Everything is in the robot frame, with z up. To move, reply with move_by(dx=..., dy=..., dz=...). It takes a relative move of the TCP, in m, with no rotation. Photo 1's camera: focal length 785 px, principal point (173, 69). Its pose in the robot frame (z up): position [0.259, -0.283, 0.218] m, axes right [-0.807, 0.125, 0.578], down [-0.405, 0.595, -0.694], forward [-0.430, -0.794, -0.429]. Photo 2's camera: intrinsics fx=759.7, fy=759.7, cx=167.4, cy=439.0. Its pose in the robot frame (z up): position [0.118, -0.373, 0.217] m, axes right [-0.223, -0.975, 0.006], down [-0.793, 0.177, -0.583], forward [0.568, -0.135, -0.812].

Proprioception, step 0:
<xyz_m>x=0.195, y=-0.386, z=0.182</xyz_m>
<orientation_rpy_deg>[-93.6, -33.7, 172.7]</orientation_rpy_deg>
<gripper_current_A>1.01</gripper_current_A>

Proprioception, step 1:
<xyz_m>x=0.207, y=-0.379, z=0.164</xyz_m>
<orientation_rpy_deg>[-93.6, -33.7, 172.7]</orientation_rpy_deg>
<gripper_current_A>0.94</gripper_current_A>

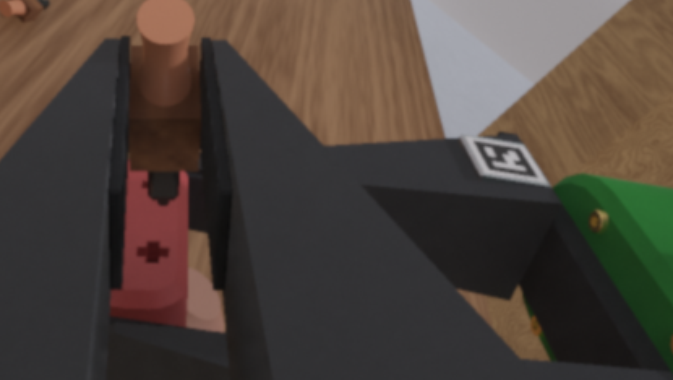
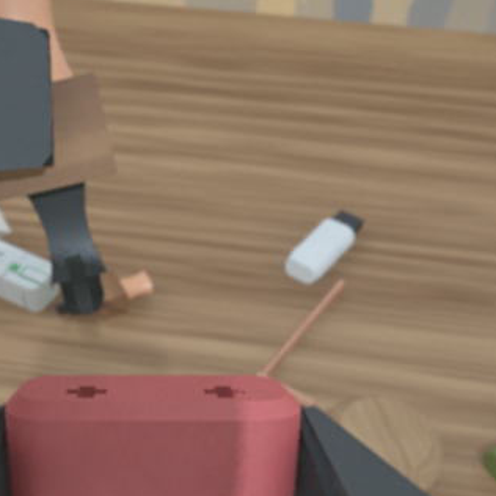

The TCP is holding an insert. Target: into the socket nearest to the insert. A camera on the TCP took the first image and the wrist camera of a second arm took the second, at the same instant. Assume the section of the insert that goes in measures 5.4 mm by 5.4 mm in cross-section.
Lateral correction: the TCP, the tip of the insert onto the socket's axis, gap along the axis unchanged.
move_by(dx=0.001, dy=0.000, dz=-0.001)

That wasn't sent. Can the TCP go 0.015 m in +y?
move_by(dx=0.000, dy=0.015, dz=0.000)

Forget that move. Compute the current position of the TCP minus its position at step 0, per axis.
x=0.012, y=0.007, z=-0.018

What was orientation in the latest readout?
[-93.6, -33.7, 172.7]
